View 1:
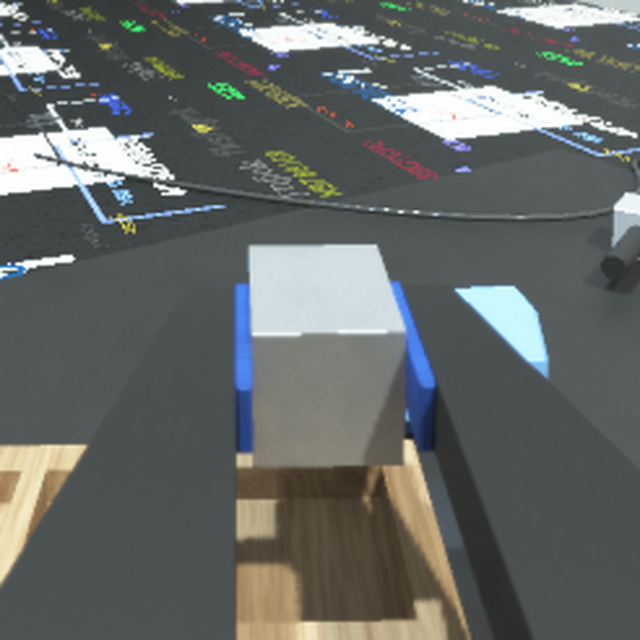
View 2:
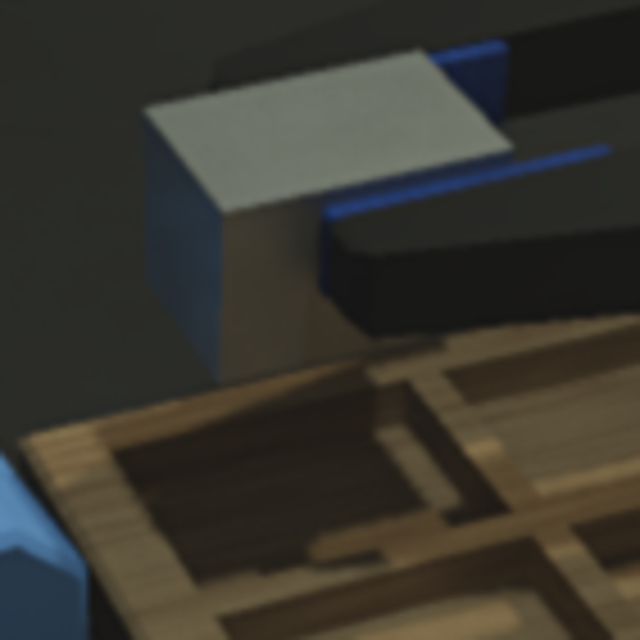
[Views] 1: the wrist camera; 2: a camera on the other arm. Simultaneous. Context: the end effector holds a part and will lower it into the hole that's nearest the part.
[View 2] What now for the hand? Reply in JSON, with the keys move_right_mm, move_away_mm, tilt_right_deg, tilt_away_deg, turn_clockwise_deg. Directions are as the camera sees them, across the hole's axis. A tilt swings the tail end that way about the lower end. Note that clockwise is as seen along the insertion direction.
{"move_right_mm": -0.1, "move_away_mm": -1.6, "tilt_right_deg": 0, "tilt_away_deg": 0, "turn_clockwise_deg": 0}
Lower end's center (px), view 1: (320, 407)
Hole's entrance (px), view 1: (311, 535)
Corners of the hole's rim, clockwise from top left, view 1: (225, 467), (382, 464), (418, 620), (222, 623)
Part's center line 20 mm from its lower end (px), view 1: (320, 292)
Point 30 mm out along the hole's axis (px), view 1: (310, 369)
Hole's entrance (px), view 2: (308, 480)
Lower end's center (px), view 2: (317, 300)
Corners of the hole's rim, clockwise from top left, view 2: (108, 450), (407, 378), (514, 512), (199, 593)
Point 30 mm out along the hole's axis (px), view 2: (318, 260)
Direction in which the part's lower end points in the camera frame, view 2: [0.02, 0.69, 0.72]
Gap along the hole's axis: 24 mm
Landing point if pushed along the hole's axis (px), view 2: (309, 472)
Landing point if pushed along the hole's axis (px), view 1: (320, 538)
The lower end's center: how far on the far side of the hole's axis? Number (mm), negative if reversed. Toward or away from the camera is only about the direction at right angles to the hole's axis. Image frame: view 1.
-1
